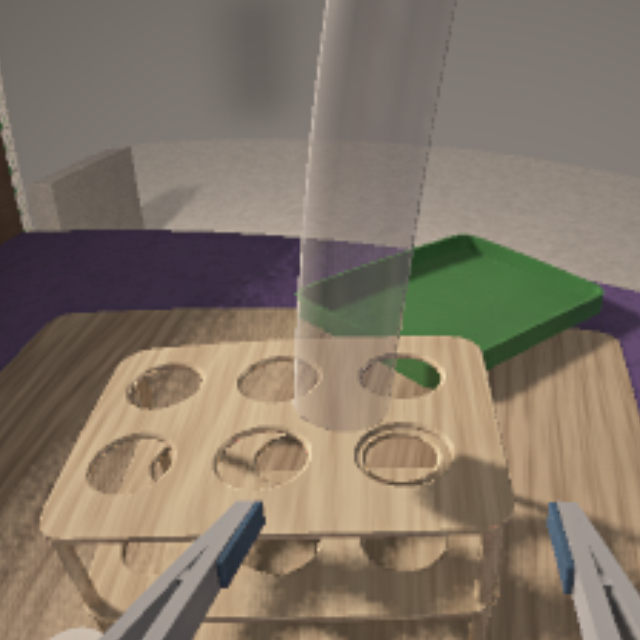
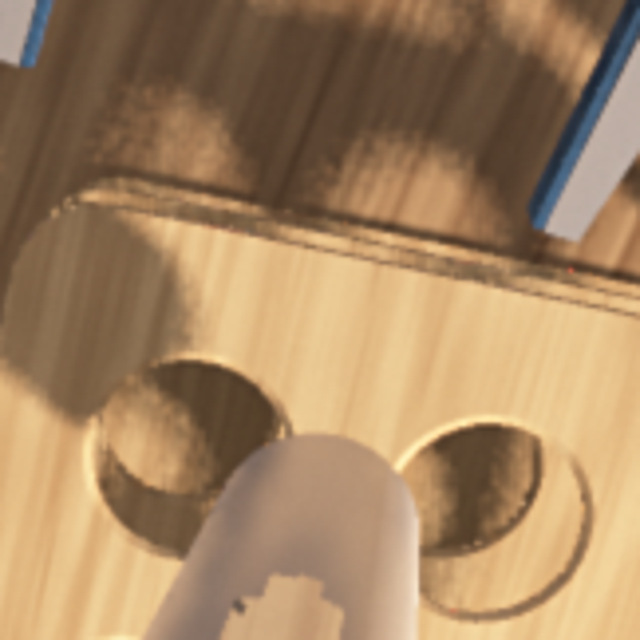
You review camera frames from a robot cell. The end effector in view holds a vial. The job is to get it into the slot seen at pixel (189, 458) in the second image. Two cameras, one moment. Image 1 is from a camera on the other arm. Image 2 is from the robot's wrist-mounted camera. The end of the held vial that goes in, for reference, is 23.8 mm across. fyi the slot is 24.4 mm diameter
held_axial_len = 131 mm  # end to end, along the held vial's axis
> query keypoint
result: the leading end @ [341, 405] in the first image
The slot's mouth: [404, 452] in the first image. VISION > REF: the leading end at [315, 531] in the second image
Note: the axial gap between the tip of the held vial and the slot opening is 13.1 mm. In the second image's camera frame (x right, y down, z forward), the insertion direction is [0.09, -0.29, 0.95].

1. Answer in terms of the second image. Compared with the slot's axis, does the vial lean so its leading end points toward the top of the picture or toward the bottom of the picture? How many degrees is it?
down, 1°
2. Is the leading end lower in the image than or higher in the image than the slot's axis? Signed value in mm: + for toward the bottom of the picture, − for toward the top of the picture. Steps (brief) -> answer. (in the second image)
Leading end at [315, 531], slot at [189, 458]
Gap along the axis ≈ 13.1 mm
Pushed straight in, it lands at [308, 506]
Its miss has a component of 46.1 px toward the bottom of the picture
Scale that way ≈ 7.87 px/mm
Offset = 46.1 / 7.87 = 5.9 mm
Answer: 5.9
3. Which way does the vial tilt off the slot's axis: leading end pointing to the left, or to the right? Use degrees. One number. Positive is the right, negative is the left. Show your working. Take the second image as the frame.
Leading end at [315, 531]
30 mm back along its center line: [298, 595]
If it were straight, that would be at [336, 602]
The difference has a component of 38.1 px to the left
At about 9.93 px/mm, that's 38.1 / 9.93 = 3.8 mm
Its back end leans asin(3.8 / 30) = 7° that way, so its leading end points to the right
Answer: 7
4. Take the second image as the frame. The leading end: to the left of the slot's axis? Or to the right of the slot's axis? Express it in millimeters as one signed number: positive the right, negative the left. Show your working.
Leading end at [315, 531], slot at [189, 458]
Gap along the axis ≈ 13.1 mm
Pushed straight in, it lands at [308, 506]
Its miss has a component of 121.1 px to the right
Scale that way ≈ 8.08 px/mm
Offset = 121.1 / 8.08 = 15.0 mm
Answer: 15.0
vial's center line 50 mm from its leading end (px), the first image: [361, 212]
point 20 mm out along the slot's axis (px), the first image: [405, 387]
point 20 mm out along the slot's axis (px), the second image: [189, 493]
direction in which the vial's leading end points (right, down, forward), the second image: [0.21, -0.27, 0.94]
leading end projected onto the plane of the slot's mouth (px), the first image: [344, 446]
